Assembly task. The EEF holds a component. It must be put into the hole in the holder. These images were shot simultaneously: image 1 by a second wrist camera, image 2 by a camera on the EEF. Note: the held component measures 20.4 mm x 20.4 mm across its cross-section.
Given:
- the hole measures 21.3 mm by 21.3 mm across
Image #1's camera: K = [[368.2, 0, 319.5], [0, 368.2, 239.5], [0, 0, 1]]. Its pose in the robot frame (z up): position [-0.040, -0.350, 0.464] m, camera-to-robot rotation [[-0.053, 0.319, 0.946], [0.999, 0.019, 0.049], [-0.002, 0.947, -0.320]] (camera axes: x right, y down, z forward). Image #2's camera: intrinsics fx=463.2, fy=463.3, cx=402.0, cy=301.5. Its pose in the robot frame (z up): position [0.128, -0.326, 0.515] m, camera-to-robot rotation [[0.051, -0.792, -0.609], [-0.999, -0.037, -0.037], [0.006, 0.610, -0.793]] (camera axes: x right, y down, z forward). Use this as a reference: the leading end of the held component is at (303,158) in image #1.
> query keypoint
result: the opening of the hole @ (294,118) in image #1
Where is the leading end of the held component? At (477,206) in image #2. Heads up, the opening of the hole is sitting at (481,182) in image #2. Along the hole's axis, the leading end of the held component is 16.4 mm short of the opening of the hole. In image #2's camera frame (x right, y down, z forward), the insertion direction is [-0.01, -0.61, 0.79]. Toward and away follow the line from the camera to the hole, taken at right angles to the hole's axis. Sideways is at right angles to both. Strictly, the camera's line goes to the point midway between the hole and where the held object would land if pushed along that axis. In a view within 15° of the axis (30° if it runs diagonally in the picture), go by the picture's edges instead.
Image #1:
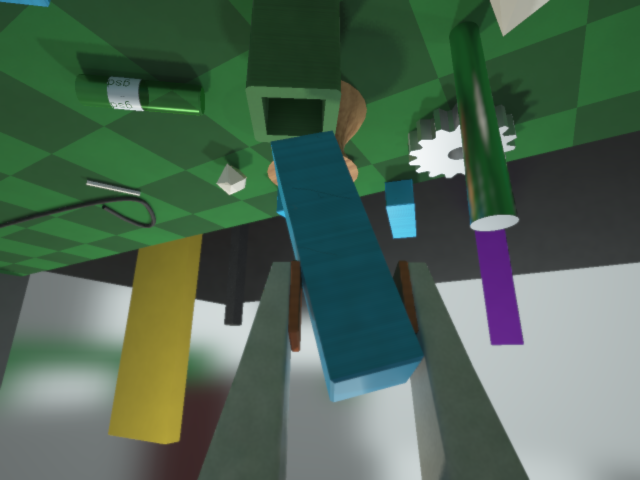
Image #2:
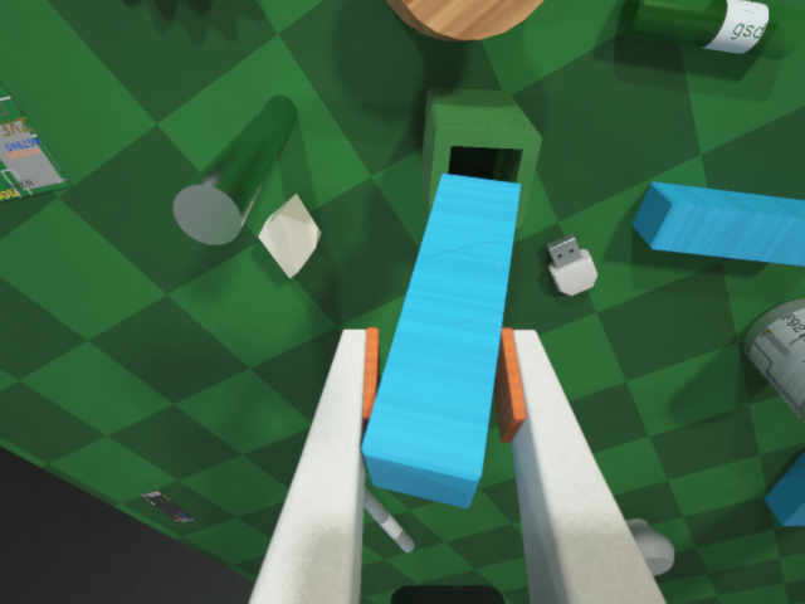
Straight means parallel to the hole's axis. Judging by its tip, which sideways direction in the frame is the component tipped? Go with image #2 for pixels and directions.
Right

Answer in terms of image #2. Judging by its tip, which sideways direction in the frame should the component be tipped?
Left

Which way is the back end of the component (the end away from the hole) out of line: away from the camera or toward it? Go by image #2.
Away from the camera

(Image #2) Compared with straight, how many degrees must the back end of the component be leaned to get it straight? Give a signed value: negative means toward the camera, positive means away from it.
-10°

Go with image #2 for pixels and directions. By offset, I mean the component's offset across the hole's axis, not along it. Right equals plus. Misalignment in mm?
-3 mm

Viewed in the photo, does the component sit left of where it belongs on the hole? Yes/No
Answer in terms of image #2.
Yes

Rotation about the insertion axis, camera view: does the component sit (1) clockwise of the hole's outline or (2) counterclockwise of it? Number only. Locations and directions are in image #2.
2

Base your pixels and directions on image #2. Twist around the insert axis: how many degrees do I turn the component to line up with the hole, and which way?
2°, clockwise
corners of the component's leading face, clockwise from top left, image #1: (272,141), (329,131), (329,172), (279,182)
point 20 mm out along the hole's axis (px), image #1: (292,167)
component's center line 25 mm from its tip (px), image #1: (320,213)
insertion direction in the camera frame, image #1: [0.00, -0.95, 0.32]
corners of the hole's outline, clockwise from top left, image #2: (450,145), (523,149), (509,215), (443,212)
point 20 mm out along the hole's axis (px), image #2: (492,211)
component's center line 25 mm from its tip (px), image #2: (463,273)
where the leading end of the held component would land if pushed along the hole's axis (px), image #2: (470,182)
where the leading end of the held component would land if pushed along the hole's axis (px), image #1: (304,118)

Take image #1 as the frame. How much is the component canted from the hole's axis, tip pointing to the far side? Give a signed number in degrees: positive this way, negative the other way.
+17

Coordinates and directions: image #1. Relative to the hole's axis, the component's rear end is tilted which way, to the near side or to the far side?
near side
